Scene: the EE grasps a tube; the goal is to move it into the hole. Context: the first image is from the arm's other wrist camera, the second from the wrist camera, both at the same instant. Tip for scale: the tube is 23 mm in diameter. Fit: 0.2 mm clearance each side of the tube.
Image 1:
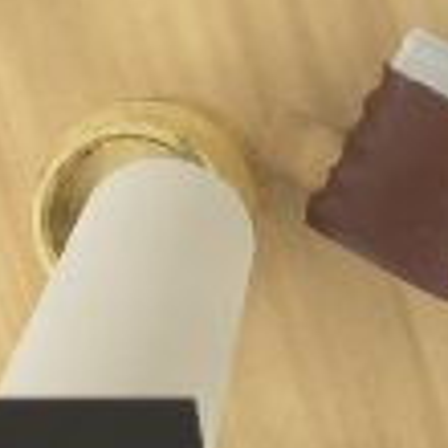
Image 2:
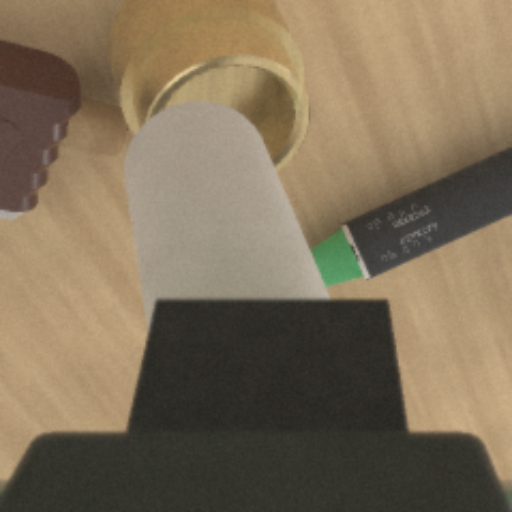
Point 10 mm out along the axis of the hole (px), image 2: [242, 165]
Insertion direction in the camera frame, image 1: [0.26, -0.18, 0.95]
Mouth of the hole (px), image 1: [128, 224]
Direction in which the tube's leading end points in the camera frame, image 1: [0.19, -0.43, 0.88]
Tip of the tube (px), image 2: [196, 168]
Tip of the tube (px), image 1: [166, 240]
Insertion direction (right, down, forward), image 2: [-0.26, -0.64, 0.73]
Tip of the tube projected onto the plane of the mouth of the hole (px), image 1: [180, 229]
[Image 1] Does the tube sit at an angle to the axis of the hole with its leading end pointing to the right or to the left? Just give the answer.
Left
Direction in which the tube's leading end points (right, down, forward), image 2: [-0.19, -0.43, 0.88]
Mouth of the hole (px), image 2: [228, 128]
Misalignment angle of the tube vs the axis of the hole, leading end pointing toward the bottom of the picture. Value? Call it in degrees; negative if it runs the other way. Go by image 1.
-15
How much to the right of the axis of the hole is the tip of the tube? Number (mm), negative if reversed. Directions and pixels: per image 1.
+7
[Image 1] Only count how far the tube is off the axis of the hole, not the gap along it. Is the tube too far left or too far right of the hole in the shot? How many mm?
Right, 7 mm
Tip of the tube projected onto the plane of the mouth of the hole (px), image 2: [185, 133]
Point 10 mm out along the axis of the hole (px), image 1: [110, 235]
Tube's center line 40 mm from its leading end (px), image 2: [232, 292]
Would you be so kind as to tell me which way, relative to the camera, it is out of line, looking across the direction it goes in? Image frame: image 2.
Toward the camera
